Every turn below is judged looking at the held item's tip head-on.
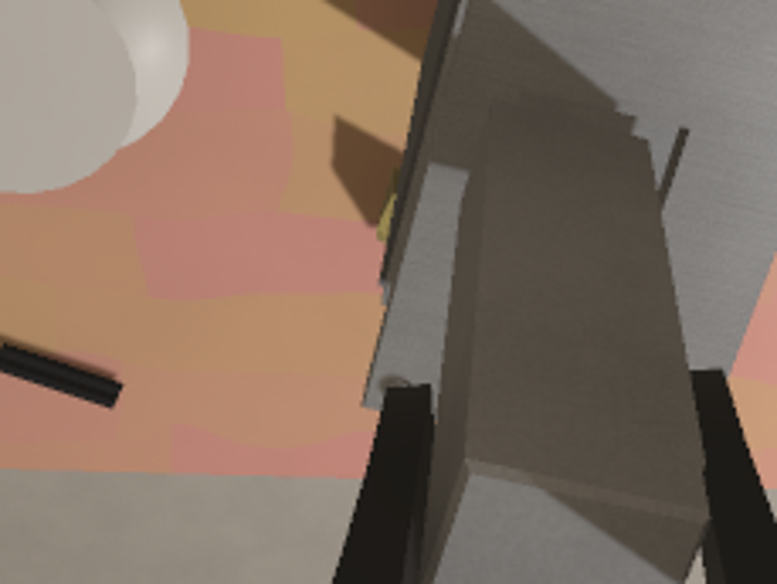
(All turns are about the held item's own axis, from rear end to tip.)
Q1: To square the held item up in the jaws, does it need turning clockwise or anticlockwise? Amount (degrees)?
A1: 18° clockwise
